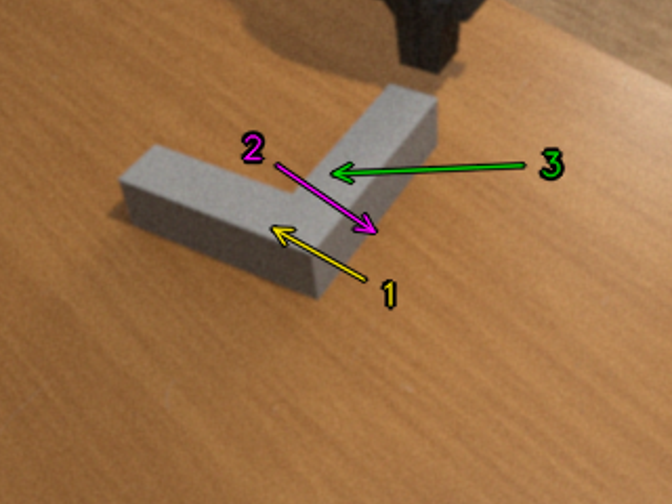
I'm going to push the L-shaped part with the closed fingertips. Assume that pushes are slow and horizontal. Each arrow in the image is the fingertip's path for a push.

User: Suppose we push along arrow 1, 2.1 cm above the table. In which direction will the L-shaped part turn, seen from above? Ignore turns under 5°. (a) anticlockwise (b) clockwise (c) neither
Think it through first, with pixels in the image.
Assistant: The push goes from [364, 279] to [274, 229].
In the image, it goes mostly left.
The center of mass is at [299, 194]. Projected to the push's height, it's at [296, 180].
The push's line passes below the center of mass.
Pushing left, below the center of mass, turns it clockwise.
Answer: b
